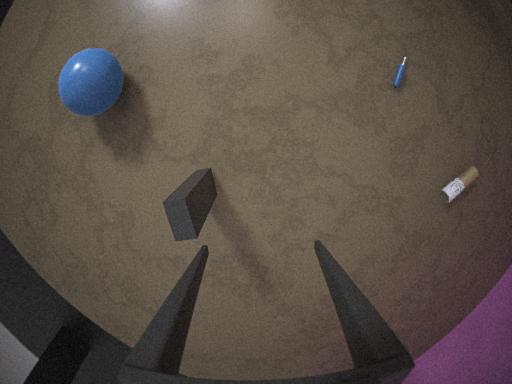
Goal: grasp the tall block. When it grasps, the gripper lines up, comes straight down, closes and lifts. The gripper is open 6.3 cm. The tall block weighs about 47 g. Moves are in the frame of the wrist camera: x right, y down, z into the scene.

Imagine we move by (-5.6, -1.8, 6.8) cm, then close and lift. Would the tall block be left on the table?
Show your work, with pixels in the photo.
Open fingertips: (163, 209) and (230, 206)
Their height above the table: 5.4 cm
Way in: clear.
The fingers overlap it by 4.4 cm from their tips.
Width at the pads: 1.8 cm
Once gripped, the pads press on it about 5° from head-on.
Weight: about 47 g
Center of mass: (195, 197), 0.8 cm horizontally from the middle of where it's gripped
The pads can hold that.
Answer: No.

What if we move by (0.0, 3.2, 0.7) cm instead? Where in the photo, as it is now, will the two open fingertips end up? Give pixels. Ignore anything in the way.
(212, 293) and (309, 289)

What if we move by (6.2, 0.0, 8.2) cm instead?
(291, 228) and (353, 223)
